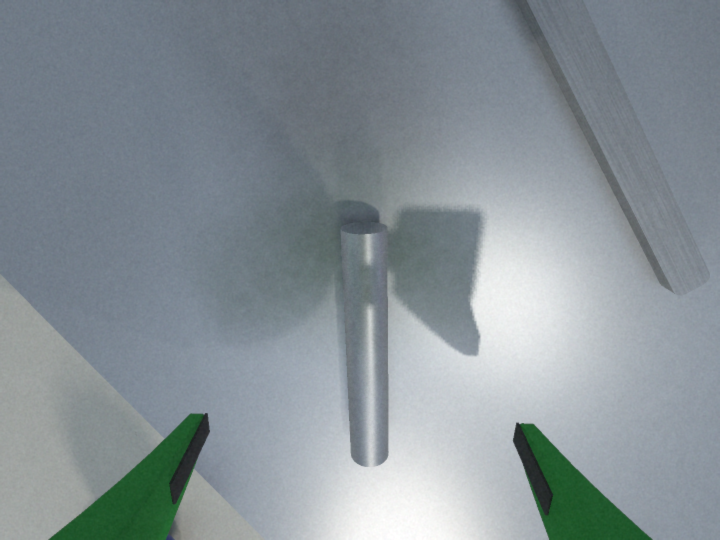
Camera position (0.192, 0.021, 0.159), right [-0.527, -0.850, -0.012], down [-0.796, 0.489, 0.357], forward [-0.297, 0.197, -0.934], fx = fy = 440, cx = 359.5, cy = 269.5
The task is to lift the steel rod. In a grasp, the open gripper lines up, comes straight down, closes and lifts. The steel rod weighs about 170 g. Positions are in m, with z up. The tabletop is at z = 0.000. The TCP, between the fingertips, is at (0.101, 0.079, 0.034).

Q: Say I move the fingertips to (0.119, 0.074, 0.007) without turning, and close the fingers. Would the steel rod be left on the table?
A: No

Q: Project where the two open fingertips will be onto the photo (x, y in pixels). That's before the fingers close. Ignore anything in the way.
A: (212, 340) and (484, 348)
